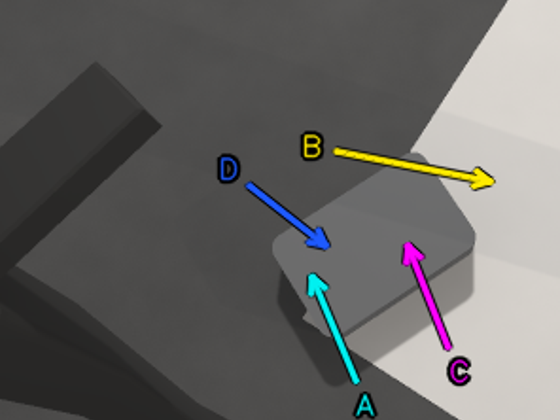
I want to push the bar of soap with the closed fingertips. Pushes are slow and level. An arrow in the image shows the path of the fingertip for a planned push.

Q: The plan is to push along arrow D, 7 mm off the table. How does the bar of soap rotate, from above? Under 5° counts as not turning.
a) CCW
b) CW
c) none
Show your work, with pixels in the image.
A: The push goes from (249, 185) to (325, 245).
In the image, it goes mostly right.
The center of mass is at (376, 245).
The push's line passes below the center of mass.
Pushing right, below the center of mass, turns it counterclockwise.
Answer: a
